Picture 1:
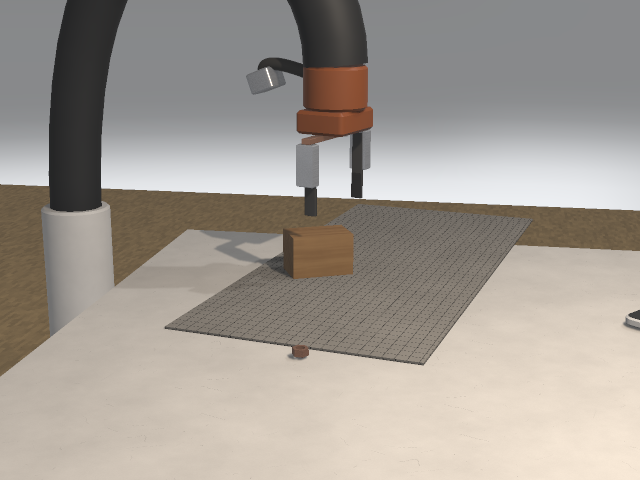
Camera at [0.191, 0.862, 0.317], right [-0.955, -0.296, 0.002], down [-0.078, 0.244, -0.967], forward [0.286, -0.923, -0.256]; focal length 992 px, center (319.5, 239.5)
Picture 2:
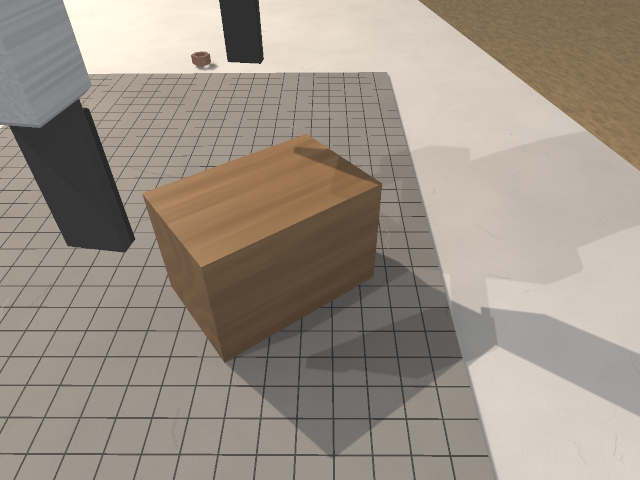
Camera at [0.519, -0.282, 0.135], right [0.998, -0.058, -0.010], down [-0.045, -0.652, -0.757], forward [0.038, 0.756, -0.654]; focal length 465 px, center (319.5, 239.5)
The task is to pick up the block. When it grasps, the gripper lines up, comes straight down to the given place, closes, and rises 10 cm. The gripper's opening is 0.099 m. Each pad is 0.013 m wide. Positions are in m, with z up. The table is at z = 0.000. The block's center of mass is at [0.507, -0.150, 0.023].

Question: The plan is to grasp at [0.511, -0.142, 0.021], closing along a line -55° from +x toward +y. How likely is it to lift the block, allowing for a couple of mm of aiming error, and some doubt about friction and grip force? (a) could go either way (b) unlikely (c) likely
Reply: c
